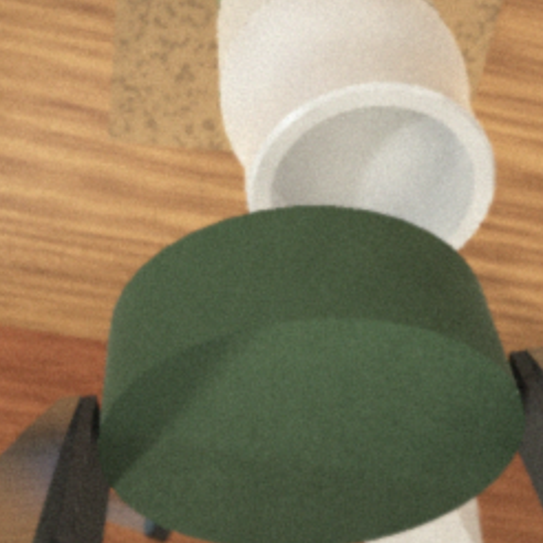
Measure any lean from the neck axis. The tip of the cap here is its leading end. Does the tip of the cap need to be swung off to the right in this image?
No.
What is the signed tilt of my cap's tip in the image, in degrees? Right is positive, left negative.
2°
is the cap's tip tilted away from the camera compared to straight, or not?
no
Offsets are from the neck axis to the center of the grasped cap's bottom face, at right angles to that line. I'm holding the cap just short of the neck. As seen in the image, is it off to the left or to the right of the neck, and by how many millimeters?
To the left, 15.2 mm
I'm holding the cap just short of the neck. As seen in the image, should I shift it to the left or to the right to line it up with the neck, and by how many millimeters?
To the right, 15.2 mm
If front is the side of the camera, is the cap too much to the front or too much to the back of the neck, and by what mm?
Too much to the front, 7.2 mm.
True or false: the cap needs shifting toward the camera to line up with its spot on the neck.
False
